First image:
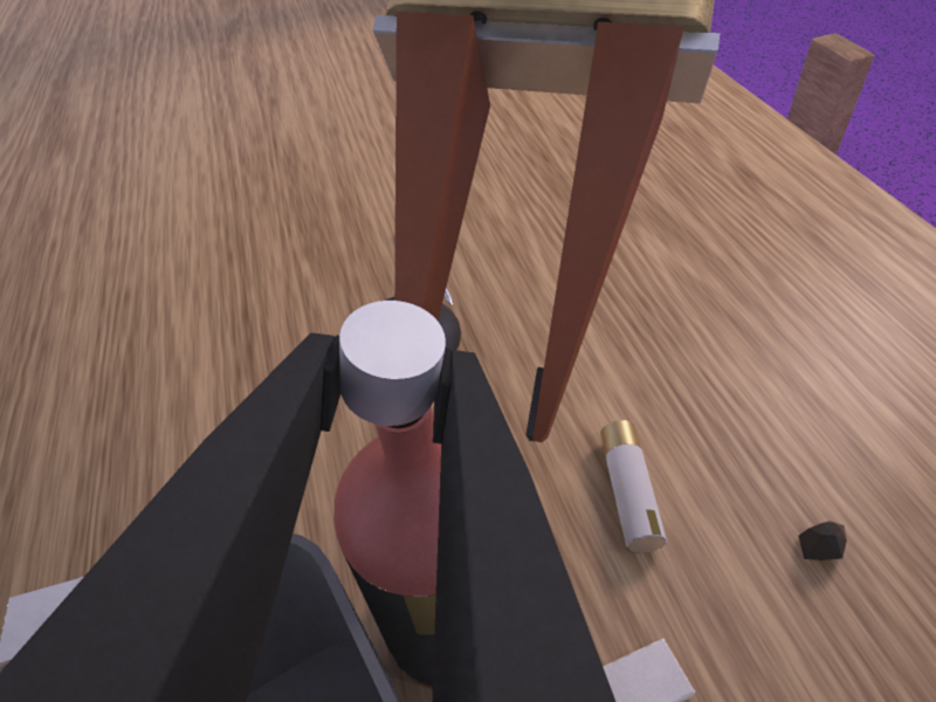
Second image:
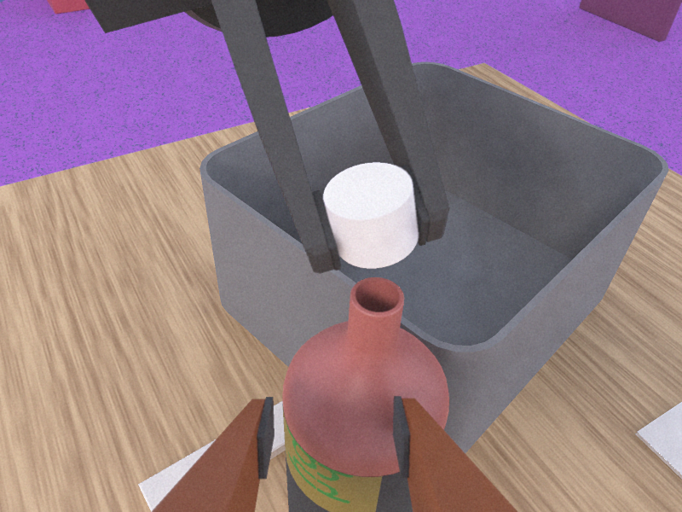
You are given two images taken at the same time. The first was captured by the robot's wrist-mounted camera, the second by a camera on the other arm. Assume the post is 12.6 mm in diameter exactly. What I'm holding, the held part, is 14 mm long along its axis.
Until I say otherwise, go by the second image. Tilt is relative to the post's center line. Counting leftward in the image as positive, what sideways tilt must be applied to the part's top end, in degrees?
-12°
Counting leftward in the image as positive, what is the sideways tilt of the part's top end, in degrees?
12°
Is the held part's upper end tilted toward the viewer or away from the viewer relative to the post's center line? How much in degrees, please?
Toward, 3 degrees
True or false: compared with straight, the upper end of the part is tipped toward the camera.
True
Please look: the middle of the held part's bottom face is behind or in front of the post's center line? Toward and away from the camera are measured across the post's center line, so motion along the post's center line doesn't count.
Behind
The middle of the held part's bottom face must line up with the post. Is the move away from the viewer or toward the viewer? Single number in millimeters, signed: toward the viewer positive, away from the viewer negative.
5
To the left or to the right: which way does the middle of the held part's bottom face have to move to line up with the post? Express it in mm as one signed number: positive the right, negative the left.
2
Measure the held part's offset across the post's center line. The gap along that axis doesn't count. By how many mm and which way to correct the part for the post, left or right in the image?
2 mm right
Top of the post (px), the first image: (401,408)
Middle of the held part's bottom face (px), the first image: (388,386)
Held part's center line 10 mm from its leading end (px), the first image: (391,352)
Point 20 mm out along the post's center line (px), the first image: (386,344)
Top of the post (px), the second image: (377,295)
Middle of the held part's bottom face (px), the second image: (376,239)
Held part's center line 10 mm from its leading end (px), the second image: (370,204)
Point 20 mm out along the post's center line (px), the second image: (385,230)
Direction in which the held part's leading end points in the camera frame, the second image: [0.18, 0.70, 0.69]
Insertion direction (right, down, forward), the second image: [-0.04, 0.73, 0.68]
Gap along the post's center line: 13 mm
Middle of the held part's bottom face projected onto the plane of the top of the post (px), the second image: (372,281)
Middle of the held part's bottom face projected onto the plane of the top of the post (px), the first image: (399,427)
